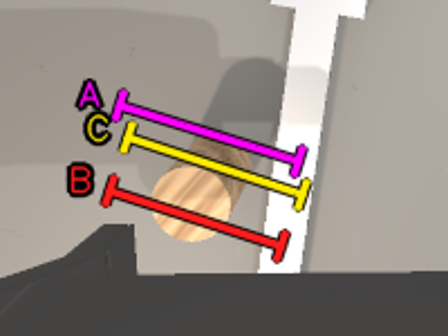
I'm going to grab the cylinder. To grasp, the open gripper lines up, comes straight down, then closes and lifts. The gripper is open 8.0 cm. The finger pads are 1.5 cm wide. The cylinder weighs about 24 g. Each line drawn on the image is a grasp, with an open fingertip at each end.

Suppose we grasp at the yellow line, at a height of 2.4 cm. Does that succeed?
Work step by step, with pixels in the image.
Open fingertips: (127, 137) and (302, 194)
Way in: clear.
The fingers overlap it by 2.5 cm from their tips.
Width at the pads: 3.1 cm
Once gripped, the pads press on it about 5° from head-on.
Weight: about 24 g
Center of mass: (206, 182), 1.0 cm horizontally from the middle of where it's gripped
The pads can hold that.
Answer: Yes.
